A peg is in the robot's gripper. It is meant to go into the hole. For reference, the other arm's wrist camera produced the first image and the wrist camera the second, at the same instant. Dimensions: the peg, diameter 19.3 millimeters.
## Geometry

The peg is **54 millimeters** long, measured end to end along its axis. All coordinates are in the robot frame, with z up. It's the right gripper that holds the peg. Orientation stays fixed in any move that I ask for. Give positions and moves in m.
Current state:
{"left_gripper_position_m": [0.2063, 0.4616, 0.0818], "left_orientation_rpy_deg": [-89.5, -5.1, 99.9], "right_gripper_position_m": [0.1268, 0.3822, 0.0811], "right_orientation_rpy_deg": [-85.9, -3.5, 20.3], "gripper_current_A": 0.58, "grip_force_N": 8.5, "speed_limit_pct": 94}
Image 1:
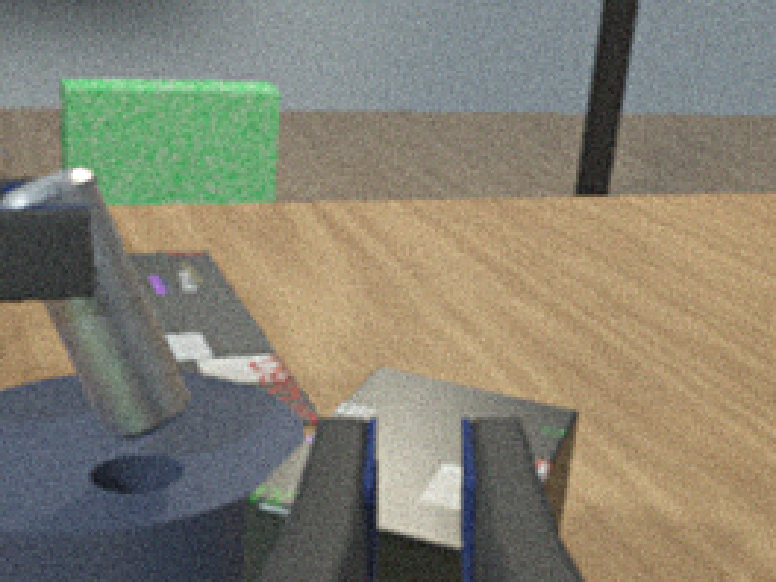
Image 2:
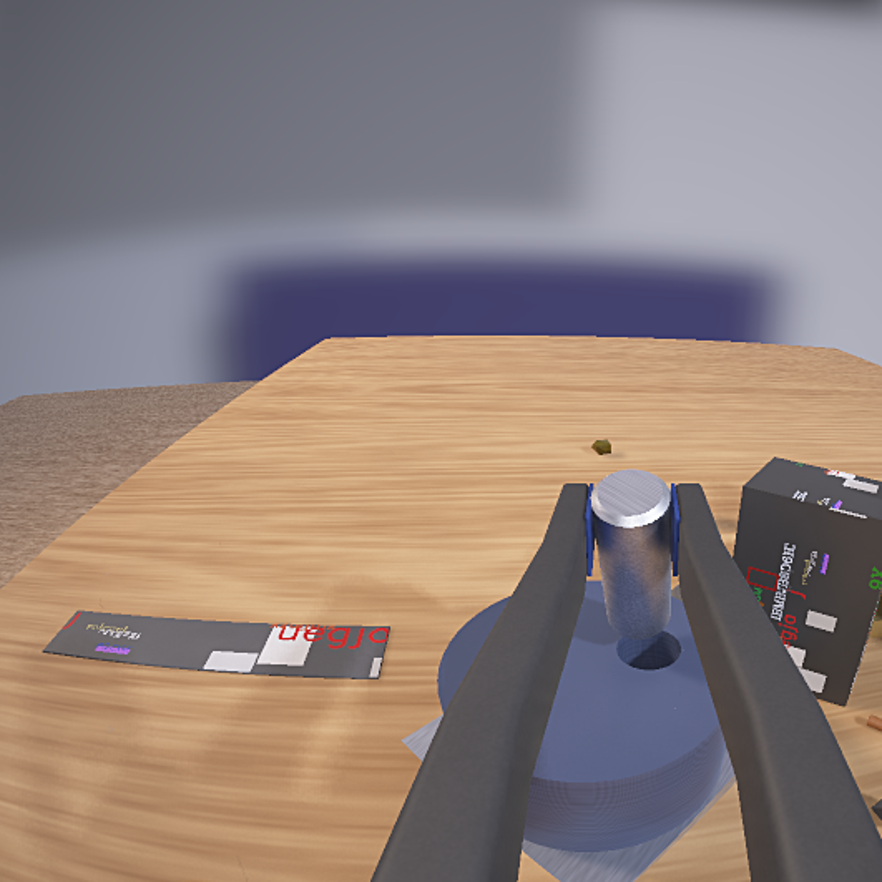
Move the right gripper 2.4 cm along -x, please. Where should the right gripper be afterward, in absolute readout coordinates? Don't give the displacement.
[0.1028, 0.3822, 0.0811]
